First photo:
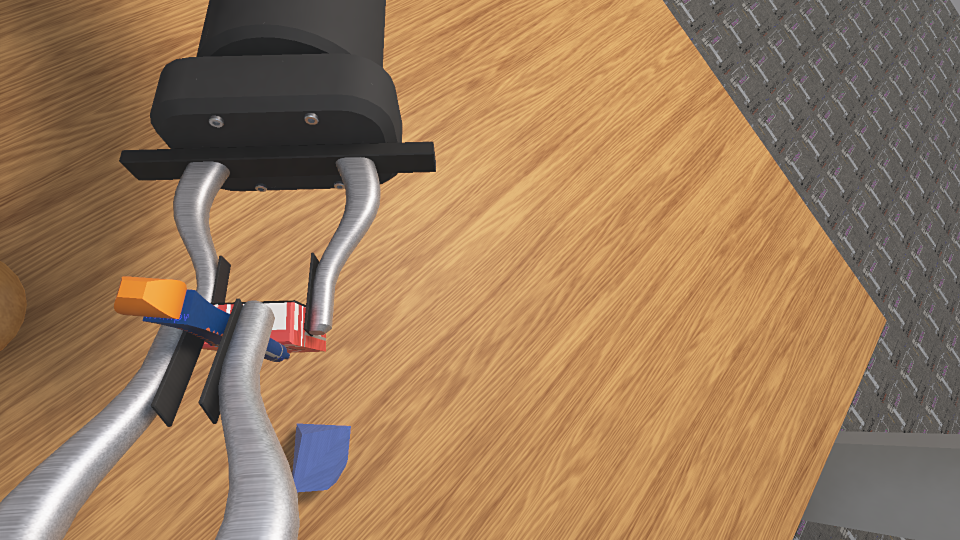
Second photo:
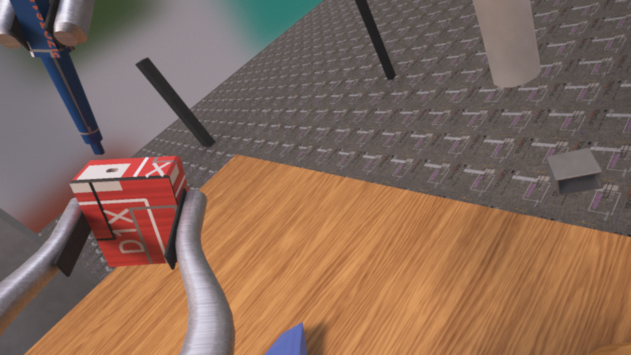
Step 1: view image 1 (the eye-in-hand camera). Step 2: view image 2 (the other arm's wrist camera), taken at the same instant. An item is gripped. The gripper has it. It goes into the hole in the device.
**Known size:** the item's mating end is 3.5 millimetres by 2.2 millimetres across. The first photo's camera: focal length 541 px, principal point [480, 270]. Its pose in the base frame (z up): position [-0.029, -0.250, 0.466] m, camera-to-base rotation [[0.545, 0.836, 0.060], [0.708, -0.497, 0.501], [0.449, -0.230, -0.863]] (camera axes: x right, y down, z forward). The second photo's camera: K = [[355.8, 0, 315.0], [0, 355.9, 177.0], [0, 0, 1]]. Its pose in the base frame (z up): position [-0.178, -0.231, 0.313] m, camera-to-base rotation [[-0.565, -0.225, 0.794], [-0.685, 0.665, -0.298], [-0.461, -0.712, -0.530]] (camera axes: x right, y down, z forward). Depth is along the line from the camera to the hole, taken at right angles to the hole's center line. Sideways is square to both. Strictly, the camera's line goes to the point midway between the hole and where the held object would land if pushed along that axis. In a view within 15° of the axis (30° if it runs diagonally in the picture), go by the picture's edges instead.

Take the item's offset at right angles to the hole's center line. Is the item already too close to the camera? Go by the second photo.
No
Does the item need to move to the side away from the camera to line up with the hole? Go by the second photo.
No
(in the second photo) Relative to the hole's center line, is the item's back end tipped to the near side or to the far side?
near side
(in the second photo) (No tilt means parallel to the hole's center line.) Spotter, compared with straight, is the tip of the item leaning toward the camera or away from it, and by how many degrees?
Away from the camera, 6°
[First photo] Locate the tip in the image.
[284, 356]
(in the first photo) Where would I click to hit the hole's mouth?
[256, 317]
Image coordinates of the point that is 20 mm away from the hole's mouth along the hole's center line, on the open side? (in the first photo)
[228, 309]
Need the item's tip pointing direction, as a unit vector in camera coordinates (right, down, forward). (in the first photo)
[0.02, 0.31, 0.95]
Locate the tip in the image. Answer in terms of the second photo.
[99, 153]
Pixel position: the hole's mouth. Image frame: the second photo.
[112, 170]
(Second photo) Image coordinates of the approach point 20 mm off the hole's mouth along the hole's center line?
[90, 114]
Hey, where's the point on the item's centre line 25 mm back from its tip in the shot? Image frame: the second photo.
[70, 88]
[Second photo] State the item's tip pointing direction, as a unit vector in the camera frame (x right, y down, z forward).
[0.00, 0.78, 0.63]
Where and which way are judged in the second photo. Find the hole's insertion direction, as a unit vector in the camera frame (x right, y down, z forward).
[0.03, 0.84, 0.54]
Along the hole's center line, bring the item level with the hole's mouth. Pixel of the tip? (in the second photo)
[100, 153]
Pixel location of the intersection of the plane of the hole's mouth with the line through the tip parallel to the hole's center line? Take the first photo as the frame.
[284, 356]
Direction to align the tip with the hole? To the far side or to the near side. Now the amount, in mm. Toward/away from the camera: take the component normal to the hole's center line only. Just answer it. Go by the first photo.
12.2 mm to the far side
